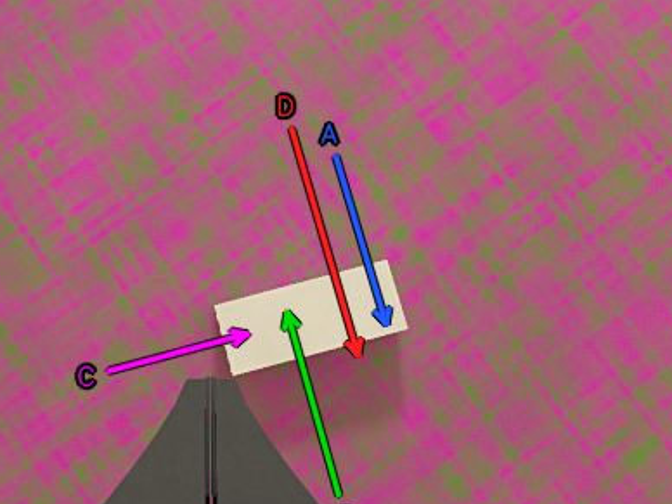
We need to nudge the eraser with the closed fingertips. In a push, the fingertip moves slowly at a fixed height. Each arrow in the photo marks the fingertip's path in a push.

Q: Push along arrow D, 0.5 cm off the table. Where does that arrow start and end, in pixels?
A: From (291, 129) to (357, 354)

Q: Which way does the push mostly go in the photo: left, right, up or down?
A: down

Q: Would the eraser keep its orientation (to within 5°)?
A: No
